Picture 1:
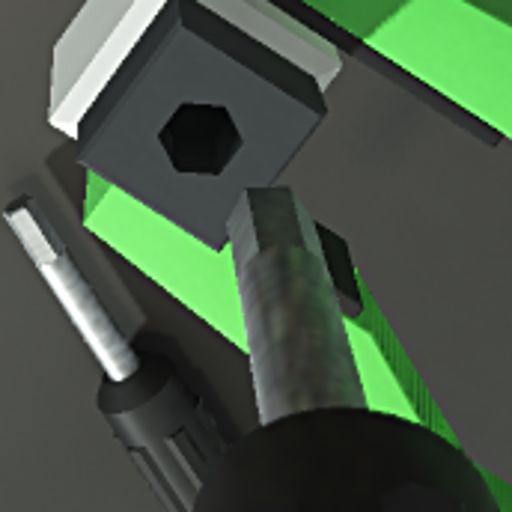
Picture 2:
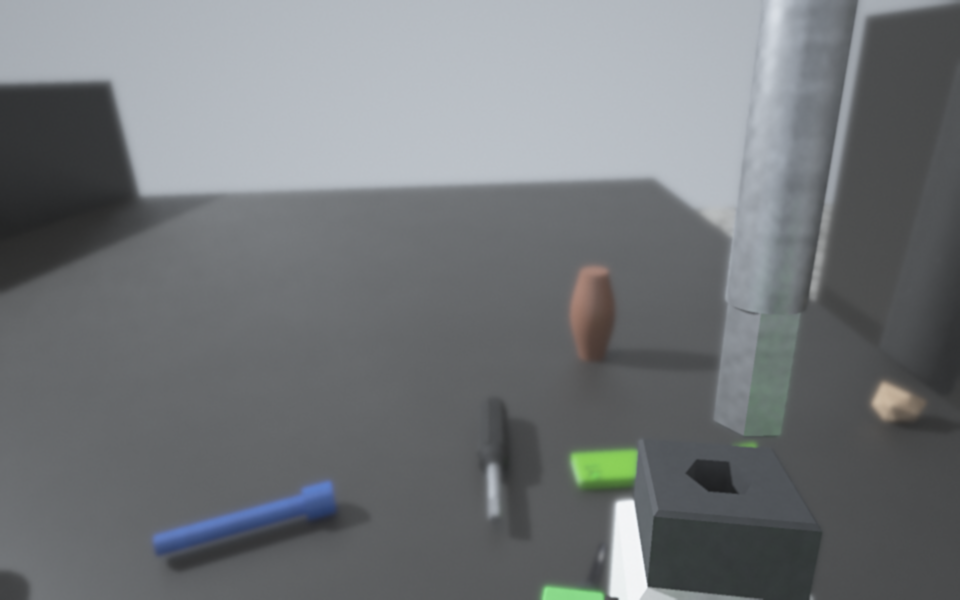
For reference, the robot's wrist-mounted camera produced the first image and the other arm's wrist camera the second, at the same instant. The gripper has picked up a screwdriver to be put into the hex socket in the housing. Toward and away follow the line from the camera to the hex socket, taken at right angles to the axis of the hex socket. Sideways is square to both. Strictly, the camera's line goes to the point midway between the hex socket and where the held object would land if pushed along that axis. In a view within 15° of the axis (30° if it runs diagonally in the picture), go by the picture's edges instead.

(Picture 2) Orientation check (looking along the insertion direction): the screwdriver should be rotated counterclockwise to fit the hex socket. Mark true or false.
False
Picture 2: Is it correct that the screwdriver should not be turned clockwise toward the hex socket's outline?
No
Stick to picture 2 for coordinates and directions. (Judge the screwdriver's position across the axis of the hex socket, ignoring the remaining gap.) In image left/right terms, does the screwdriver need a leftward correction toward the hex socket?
Yes
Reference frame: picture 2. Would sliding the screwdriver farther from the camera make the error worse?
No
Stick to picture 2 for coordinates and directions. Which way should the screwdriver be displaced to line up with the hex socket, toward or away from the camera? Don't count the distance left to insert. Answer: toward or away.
away
